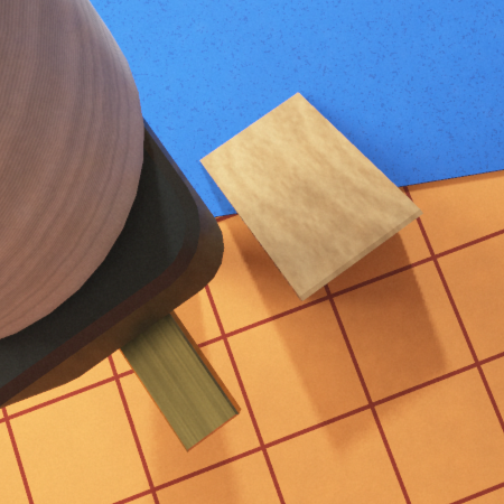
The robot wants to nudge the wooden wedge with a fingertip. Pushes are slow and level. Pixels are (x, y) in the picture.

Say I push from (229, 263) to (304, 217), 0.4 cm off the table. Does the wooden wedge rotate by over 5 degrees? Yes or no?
No
